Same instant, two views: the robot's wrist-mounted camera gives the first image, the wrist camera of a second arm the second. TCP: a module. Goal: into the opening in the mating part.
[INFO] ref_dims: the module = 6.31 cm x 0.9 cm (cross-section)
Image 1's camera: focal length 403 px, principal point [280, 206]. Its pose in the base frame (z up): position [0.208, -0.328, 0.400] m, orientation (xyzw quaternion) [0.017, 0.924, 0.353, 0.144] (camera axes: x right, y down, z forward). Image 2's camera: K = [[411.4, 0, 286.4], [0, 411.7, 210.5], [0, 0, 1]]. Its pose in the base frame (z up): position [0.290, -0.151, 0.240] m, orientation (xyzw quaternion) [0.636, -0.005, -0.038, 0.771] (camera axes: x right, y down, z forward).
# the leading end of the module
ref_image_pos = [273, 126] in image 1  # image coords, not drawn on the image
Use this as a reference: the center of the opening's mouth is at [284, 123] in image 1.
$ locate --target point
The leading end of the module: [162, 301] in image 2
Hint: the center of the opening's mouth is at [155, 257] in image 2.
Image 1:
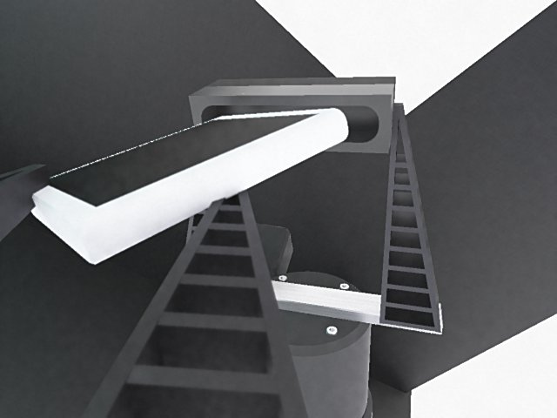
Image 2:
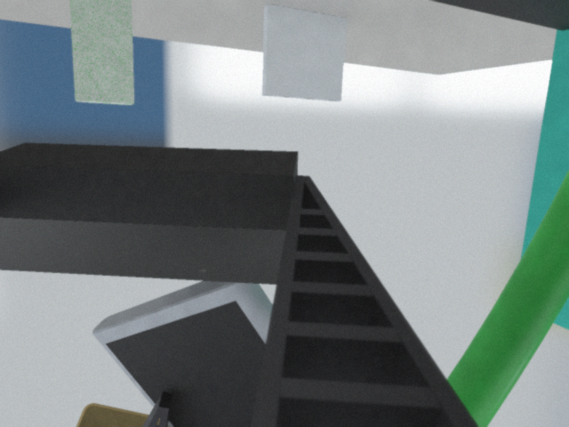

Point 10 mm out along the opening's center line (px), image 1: [276, 132]
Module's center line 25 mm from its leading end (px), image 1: [208, 152]
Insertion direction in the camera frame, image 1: [0.29, -0.49, 0.82]
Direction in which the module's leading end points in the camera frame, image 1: [0.73, -0.41, 0.54]
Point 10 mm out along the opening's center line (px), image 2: [159, 288]
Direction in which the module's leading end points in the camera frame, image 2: [-0.49, -0.83, -0.27]
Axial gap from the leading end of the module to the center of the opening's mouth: 18.0 mm
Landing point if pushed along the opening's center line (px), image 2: [155, 248]
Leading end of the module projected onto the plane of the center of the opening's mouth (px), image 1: [288, 110]
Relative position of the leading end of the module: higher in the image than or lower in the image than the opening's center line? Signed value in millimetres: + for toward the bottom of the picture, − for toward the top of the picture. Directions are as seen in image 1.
-5.1
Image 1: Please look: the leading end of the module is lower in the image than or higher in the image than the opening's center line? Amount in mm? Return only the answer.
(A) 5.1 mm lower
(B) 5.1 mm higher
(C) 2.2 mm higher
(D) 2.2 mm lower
B
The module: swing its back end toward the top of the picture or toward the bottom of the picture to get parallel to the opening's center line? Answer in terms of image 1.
Up
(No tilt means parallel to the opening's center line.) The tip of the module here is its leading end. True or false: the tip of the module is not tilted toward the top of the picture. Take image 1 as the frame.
False
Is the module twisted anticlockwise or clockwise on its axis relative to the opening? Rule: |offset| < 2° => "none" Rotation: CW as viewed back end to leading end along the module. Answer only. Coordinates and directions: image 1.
Anticlockwise
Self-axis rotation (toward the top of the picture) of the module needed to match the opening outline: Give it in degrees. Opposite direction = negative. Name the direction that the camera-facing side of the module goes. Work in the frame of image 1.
-12
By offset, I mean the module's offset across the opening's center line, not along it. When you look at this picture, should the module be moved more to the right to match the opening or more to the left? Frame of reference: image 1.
left
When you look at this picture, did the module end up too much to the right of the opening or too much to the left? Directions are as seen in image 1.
right
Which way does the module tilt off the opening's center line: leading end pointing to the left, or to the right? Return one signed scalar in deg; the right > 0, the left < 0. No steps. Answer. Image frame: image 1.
30
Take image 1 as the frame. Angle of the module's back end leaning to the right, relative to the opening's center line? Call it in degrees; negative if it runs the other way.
-30
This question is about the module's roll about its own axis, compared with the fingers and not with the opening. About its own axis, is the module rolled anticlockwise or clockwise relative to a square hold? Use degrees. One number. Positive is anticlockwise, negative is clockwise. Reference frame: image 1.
21
